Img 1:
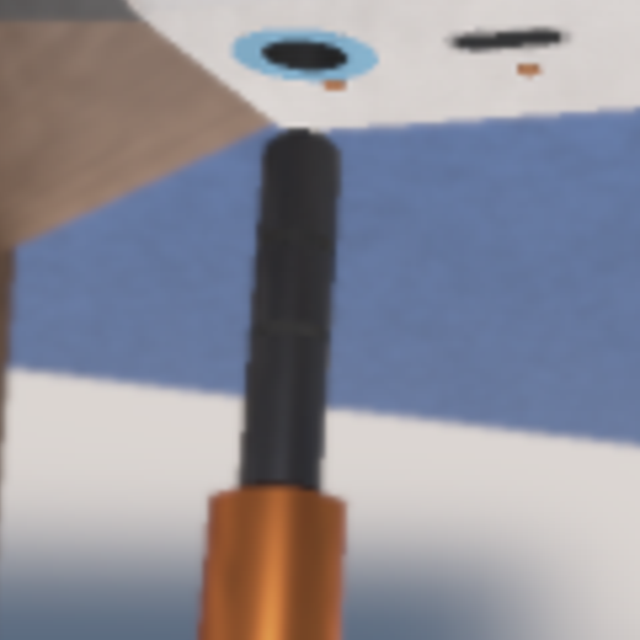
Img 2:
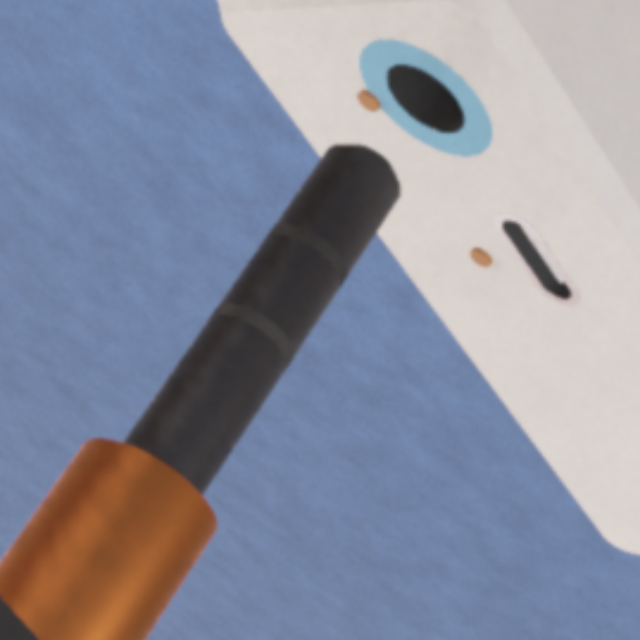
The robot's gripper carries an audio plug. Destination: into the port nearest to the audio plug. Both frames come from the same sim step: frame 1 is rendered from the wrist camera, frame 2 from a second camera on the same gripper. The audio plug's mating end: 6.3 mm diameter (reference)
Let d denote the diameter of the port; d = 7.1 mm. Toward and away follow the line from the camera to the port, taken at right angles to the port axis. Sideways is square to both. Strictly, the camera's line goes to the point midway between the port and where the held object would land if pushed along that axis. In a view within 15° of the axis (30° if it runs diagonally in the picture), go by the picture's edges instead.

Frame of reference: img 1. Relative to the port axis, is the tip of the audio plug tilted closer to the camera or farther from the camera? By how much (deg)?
farther, 6 deg
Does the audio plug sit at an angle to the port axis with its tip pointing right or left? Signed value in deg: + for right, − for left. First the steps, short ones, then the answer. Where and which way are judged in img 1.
Tip at [303, 140]
30 mm back along its center line: [278, 502]
If it were straight, that would be at [290, 509]
The difference has a component of 11.6 px left
At about 13.26 px/mm, that's 11.6 / 13.26 = 0.9 mm
Its back end leans asin(0.9 / 30) = 2° that way, so its tip points right
Final answer: 2
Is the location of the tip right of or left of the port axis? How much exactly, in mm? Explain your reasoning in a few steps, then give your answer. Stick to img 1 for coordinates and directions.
Tip at [303, 140], port at [305, 55]
Gap along the axis ≈ 7.1 mm
Pushed straight in, it lands at [306, 57]
Its miss has a component of 1.6 px right
Scale that way ≈ 12.48 px/mm
Offset = 1.6 / 12.48 = 0.1 mm
Final answer: right, 0.1 mm
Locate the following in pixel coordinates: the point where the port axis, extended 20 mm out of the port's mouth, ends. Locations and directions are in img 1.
[296, 294]
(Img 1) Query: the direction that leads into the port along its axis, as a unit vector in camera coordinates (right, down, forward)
[0.00, -0.98, 0.18]
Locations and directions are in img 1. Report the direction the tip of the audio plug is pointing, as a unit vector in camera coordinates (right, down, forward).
[0.01, -0.96, 0.29]
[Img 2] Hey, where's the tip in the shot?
[369, 165]
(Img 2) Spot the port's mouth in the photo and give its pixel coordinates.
[425, 98]
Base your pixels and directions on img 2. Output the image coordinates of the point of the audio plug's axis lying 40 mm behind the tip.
[64, 613]
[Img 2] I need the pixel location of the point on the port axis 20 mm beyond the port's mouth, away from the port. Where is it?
[268, 293]
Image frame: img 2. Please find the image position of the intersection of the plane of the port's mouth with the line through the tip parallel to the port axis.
[422, 98]
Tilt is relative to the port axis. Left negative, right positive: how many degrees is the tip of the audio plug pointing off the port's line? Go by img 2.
-4°
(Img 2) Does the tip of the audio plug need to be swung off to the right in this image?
Yes.
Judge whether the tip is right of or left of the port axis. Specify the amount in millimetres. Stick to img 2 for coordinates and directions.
left, 0.2 mm
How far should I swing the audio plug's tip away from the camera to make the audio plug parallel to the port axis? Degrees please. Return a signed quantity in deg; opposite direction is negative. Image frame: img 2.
-5
